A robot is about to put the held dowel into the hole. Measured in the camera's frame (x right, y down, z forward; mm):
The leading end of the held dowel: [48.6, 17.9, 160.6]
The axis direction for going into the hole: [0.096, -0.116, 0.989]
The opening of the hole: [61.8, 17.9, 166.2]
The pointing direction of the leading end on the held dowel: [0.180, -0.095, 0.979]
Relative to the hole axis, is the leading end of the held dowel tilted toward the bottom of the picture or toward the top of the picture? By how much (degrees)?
Down, 1.1°
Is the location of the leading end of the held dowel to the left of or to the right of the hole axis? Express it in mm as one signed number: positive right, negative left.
-12.7
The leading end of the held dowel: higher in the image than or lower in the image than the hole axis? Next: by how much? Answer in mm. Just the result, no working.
Higher, 0.7 mm
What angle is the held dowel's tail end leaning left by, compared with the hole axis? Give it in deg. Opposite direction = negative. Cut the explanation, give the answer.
4.9
